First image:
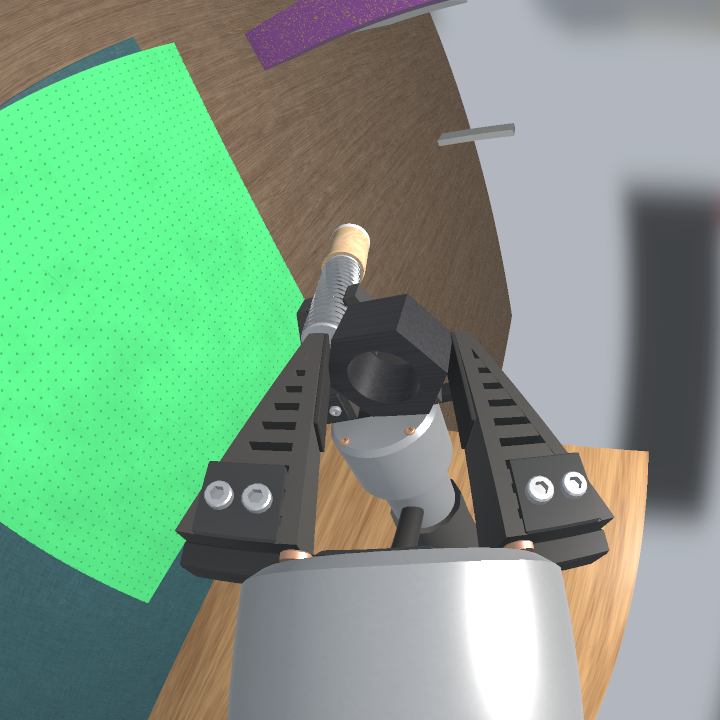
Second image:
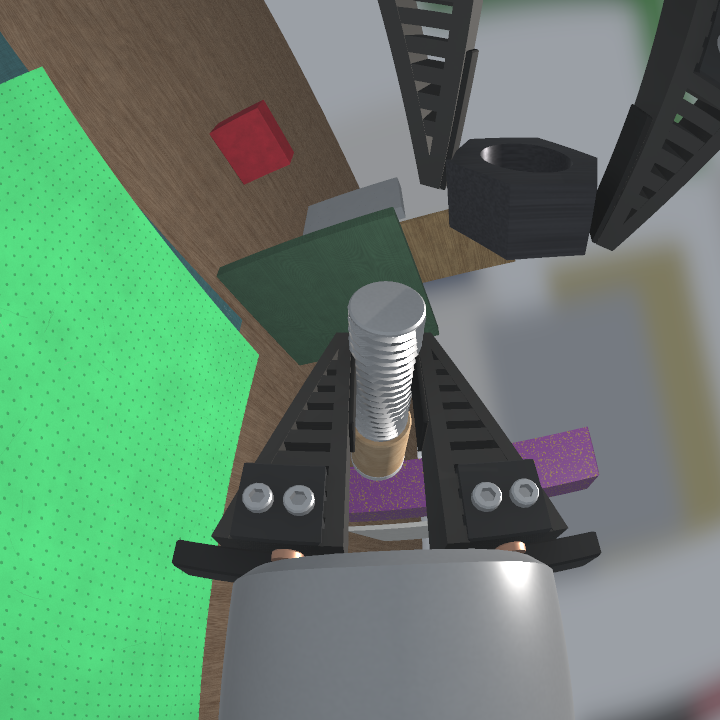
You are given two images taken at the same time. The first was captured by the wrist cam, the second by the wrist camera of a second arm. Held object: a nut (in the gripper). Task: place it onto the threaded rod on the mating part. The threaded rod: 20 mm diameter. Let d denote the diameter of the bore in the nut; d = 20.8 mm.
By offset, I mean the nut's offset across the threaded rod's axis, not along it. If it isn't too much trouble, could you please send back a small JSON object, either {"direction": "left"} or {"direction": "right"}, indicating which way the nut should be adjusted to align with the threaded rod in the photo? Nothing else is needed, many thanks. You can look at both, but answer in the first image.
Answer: {"direction": "left"}
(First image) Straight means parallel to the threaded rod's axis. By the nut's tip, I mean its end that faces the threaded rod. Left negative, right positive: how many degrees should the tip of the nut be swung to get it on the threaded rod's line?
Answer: -10.1°
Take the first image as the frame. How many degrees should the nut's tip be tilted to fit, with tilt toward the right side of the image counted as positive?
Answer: -10.1°
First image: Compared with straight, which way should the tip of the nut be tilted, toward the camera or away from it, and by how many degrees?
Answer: Away from the camera, 1.6°
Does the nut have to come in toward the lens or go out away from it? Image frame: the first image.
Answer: out
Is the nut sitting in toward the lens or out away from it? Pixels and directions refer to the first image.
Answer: in
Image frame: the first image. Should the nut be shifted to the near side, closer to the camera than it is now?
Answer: No
